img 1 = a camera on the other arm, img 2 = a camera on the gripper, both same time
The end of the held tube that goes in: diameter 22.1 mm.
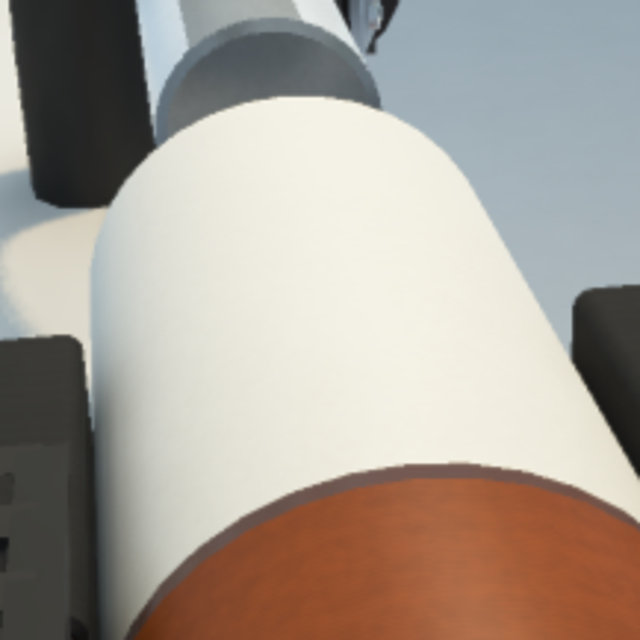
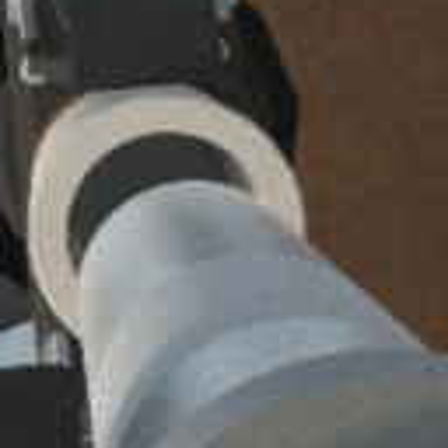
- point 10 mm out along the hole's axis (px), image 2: (173,243)
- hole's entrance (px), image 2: (167,233)
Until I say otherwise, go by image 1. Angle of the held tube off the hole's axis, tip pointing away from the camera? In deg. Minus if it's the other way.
-0.1
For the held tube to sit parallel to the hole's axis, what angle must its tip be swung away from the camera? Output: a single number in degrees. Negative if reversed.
0.1
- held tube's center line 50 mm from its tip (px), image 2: (246,395)
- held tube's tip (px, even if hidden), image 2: (192,293)
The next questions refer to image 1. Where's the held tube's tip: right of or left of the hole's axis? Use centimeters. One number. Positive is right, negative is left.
0.20
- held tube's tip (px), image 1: (269,130)
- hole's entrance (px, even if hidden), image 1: (290,283)
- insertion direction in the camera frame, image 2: [-0.01, -0.14, 0.99]
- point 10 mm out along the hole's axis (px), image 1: (275,231)
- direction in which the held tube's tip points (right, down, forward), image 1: [0.02, 0.40, -0.92]
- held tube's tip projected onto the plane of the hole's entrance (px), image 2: (170,250)
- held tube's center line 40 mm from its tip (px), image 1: (232,11)
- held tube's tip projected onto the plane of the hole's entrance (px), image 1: (316,282)
